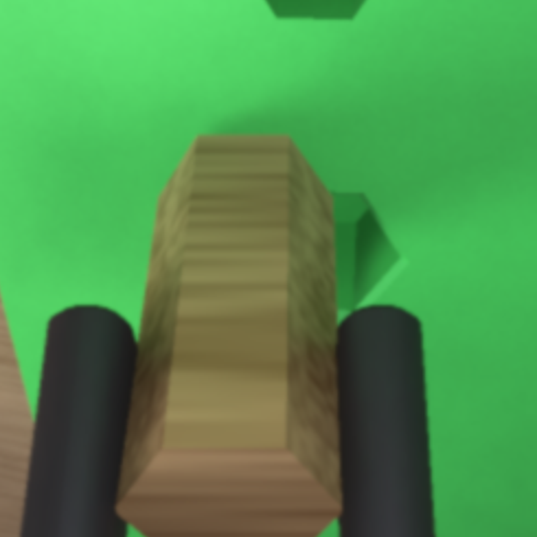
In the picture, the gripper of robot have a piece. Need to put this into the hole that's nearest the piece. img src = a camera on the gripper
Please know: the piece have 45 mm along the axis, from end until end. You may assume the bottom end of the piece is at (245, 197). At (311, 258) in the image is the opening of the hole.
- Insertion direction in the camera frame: [0.06, -0.70, 0.71]
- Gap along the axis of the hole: 0.8 mm
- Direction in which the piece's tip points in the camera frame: [0.00, -0.70, 0.71]
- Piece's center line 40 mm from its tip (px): (231, 463)
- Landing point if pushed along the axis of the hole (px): (246, 193)

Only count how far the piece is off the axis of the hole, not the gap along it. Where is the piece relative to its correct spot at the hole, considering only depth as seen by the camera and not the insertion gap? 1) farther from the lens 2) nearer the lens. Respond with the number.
2

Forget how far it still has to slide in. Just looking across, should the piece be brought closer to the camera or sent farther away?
farther away
